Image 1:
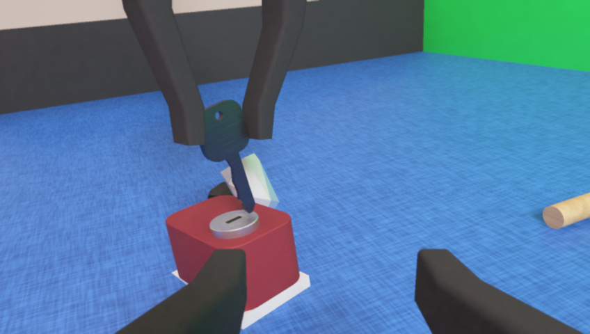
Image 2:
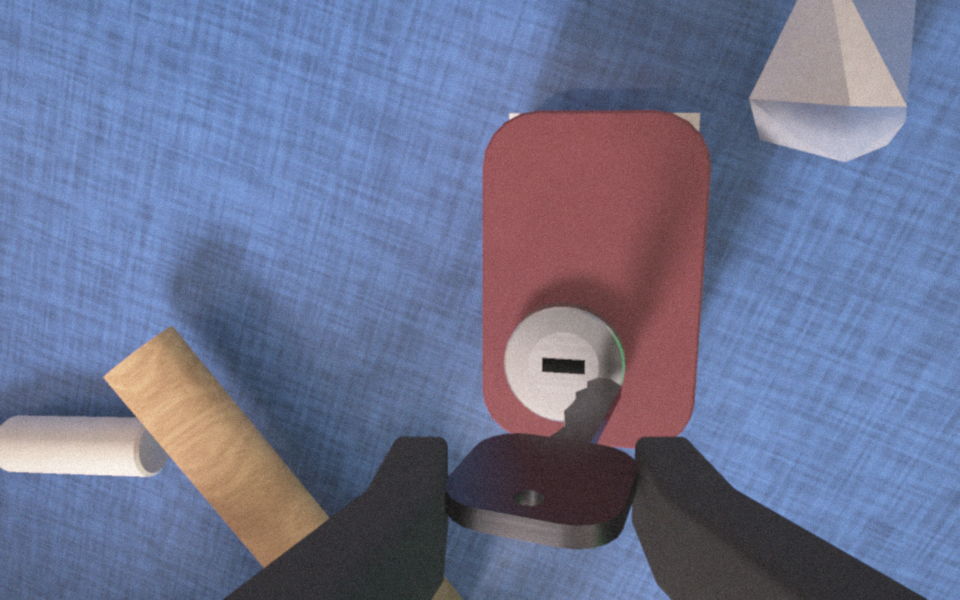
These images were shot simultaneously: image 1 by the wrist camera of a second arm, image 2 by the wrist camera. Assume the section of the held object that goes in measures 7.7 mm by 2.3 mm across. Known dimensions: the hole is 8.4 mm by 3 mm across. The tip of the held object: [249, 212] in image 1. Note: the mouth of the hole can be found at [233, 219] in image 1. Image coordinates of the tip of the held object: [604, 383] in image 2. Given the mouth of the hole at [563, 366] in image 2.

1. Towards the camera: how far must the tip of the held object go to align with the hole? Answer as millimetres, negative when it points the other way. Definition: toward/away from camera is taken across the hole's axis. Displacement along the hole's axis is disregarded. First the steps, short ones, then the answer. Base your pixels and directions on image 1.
Image 1: tip at [249, 212], hole at [233, 219]
Image 2: tip at [604, 383], hole at [563, 366]
Let g be the gap along the axis, d the offset away from image 1's camera, and s the offset to the right in image 1
s ≈ 8.2 mm
In image 1 it looks 2.0 mm out along the axis: 0.92 g + 0.38 d - 0.01 s = 2.0
In image 2 it looks 1.0 mm out along the axis: 0.32 g - 0.9 d + 0.28 s = 1.0
Solving: g = 1.5 mm, d = 2.0 mm
=> 2.0

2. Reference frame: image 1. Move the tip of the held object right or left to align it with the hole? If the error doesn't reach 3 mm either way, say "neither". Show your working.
Tip at [249, 212], hole at [233, 219]
Gap along the axis ≈ 1.4 mm
Pushed straight in, it lands at [250, 214]
Its miss has a component of 17.2 px right
Scale that way ≈ 2.1 px/mm
Offset = 17.2 / 2.1 = 8.2 mm
=> Left

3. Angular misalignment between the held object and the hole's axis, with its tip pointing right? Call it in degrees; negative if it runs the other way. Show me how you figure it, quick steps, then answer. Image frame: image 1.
Tip at [249, 212]
50 mm back along its center line: [217, 115]
If it were straight, that would be at [230, 110]
The difference has a component of 14.4 px left
At about 2.28 px/mm, that's 14.4 / 2.28 = 6.3 mm
Its back end leans asin(6.3 / 50) = 7° that way, so its tip points right
=> 7

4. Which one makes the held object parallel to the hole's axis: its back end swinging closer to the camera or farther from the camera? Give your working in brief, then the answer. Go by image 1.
If it were straight, the held object would be seen about 68° from end-on
It's seen about 63° from end-on
Its back end leans 68 - 63 = 5° closer to the camera, so its tip points farther from the camera
=> Farther
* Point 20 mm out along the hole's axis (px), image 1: [226, 180]
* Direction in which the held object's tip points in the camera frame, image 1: [0.24, 0.88, 0.40]
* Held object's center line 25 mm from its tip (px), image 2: [573, 434]
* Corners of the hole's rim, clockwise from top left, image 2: [542, 357], [585, 359], [584, 374], [541, 371]
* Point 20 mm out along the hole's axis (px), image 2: [552, 402]
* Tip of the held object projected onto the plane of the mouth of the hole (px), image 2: [604, 381]
